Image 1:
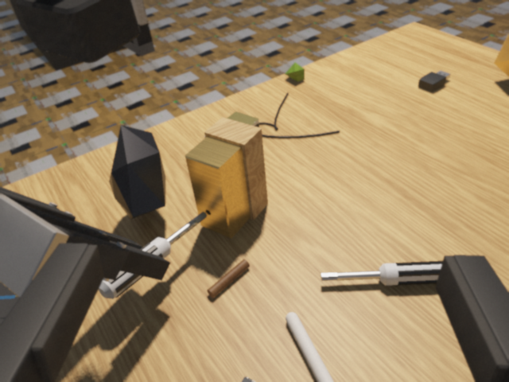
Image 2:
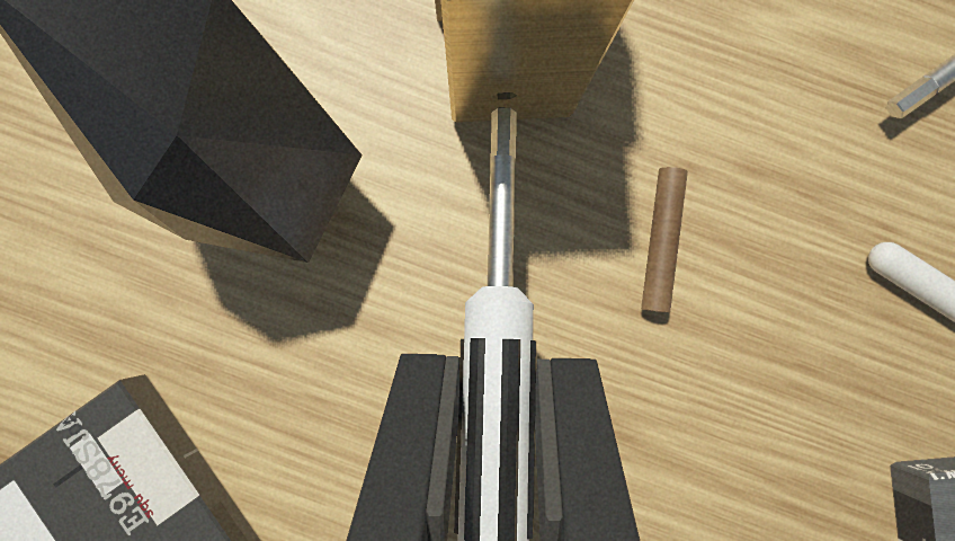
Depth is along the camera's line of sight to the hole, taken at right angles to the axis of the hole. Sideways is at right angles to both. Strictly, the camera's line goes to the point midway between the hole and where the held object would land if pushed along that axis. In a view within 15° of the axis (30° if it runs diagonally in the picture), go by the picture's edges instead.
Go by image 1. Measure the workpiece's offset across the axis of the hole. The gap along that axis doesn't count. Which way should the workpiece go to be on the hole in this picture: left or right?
right
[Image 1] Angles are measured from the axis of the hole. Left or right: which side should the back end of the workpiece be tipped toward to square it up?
Right
